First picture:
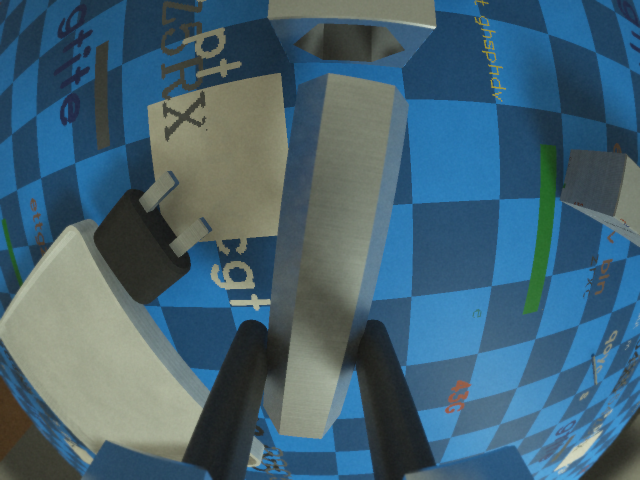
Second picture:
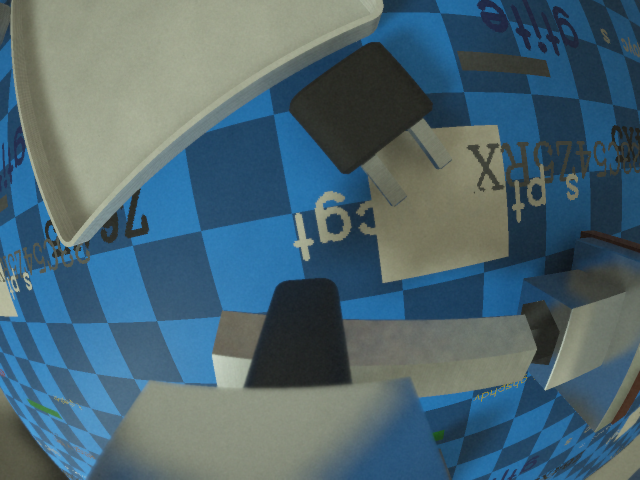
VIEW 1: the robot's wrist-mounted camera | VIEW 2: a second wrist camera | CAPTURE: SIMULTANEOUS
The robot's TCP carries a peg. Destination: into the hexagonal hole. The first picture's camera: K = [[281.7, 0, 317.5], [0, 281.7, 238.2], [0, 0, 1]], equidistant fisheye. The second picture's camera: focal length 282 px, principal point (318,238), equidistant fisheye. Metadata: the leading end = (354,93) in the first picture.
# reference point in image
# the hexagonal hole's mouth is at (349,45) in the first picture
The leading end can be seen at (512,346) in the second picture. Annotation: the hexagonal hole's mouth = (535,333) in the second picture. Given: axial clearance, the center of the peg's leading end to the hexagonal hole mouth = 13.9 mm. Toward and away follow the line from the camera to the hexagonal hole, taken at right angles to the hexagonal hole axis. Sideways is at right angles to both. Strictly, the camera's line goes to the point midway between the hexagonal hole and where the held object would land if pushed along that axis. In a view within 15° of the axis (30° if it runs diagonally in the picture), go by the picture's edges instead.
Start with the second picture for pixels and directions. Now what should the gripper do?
Tilt the peg's back end 4° down in the image and 6° away from the camera, pivoting on its leading end. Turn it 3° counterclockwise, as seen from its back end. Move the peg 0.28 cm up in the image and 0.15 cm away from the camera. Then guide it straight in.
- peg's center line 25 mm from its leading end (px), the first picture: (339,194)
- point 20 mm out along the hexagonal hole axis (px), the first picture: (348,118)
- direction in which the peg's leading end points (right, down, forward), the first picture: [0.15, -0.96, -0.25]
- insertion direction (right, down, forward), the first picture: [0.03, -0.96, -0.28]
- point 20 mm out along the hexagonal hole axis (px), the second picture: (496,342)
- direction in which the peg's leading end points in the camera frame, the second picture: [1.00, 0.06, 0.02]
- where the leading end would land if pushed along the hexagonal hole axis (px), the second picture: (539,339)
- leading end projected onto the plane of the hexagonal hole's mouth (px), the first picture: (355,41)
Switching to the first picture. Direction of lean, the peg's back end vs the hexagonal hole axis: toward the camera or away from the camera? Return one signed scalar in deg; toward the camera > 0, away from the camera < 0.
3
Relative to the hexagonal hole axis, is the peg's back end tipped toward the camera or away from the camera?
toward
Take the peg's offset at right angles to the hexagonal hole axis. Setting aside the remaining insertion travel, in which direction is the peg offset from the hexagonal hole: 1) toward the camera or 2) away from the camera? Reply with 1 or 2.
1
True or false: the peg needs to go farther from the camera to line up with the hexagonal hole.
True
